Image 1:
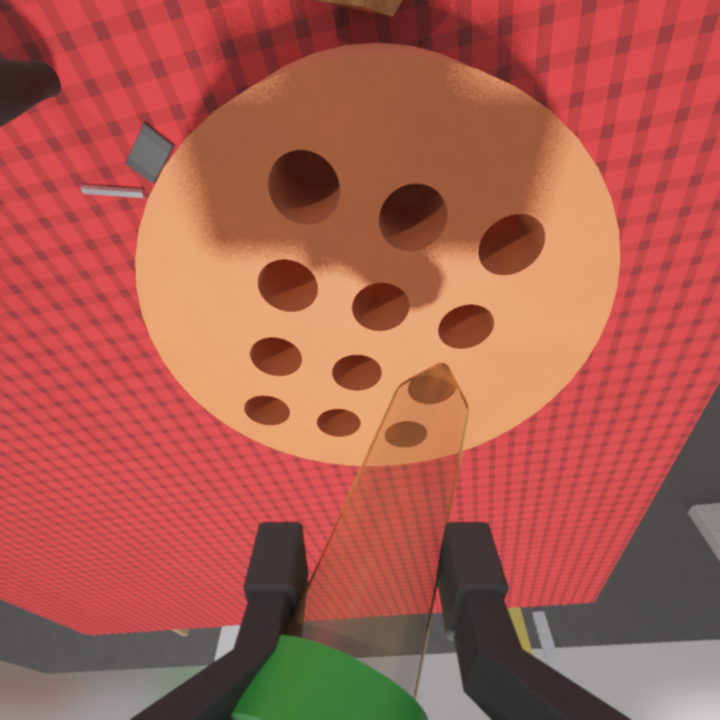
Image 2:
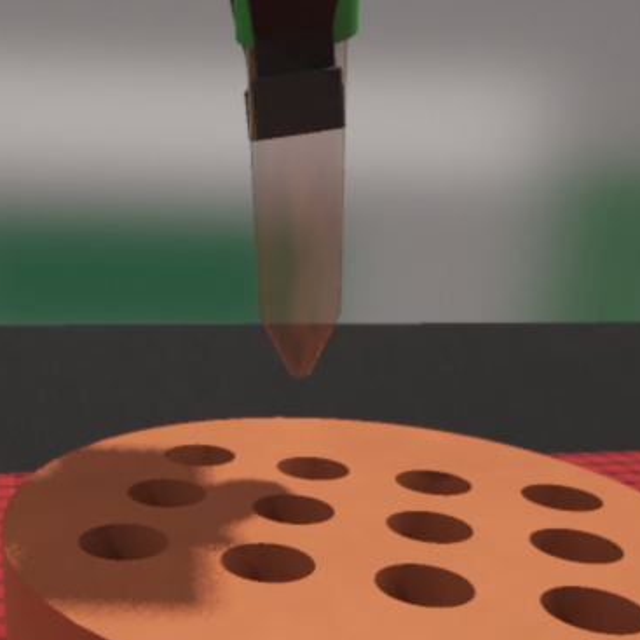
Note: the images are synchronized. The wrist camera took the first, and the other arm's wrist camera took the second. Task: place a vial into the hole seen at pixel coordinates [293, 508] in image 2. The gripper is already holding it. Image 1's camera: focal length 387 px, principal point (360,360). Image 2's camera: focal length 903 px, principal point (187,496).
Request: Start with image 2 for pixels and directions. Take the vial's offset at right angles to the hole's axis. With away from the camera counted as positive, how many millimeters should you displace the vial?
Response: -23 mm
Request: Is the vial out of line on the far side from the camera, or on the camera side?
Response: On the far side from the camera, 23 mm.
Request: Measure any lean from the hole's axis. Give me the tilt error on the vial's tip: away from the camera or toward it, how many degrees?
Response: Away from the camera, 21°
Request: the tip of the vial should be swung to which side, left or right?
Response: left
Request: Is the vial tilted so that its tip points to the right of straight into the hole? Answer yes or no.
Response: yes
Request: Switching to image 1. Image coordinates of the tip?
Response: (441,369)
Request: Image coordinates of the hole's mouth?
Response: (380,308)
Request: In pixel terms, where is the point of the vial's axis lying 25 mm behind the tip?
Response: (429,407)
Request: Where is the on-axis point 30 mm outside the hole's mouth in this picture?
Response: (383,347)
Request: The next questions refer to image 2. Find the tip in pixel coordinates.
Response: (300,371)
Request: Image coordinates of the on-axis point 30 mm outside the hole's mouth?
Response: (299,425)
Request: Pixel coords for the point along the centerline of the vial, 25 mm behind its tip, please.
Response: (299,308)
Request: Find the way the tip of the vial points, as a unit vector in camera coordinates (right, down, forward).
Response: [0.09, 0.76, 0.65]
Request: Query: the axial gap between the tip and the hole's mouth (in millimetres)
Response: 43
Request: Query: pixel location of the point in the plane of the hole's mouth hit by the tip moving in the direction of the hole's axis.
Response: (291,485)
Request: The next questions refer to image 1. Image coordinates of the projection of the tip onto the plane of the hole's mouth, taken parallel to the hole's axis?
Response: (428,310)
